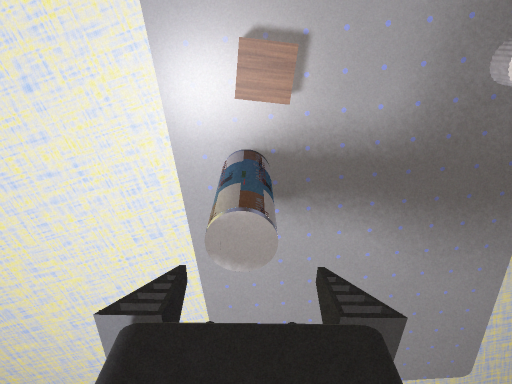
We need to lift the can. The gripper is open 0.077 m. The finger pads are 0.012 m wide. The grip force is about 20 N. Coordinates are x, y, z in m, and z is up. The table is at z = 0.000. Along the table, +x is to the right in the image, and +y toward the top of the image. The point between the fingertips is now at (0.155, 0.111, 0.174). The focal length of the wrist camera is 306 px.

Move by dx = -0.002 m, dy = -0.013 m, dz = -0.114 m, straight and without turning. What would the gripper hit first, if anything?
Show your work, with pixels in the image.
Path of the gripper's tip: (251, 273) to (251, 202)
Height above the table: 0.174 m to 0.060 m
After 0.088 m, the body of the gripper hits the can at (210, 257).
Answer: The can

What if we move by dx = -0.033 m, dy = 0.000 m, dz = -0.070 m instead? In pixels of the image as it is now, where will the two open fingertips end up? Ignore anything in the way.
(162, 213) and (259, 215)

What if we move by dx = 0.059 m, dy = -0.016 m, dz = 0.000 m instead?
(285, 292) and (409, 294)

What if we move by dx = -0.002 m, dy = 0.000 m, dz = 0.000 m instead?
(182, 273) and (312, 274)

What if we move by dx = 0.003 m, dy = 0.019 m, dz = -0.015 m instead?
(193, 232) and (320, 234)
